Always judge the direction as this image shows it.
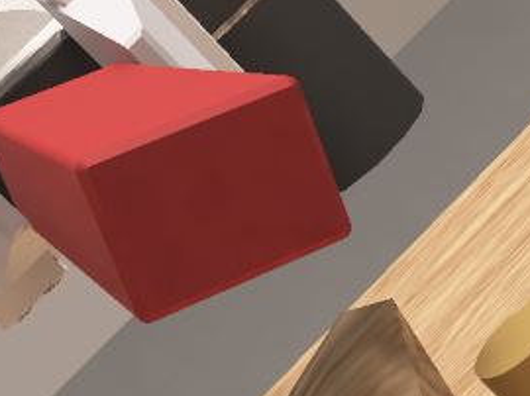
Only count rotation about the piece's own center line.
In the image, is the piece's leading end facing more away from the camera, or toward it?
toward

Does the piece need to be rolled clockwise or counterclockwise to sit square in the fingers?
counterclockwise

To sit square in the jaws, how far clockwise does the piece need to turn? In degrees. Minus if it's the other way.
-22.6
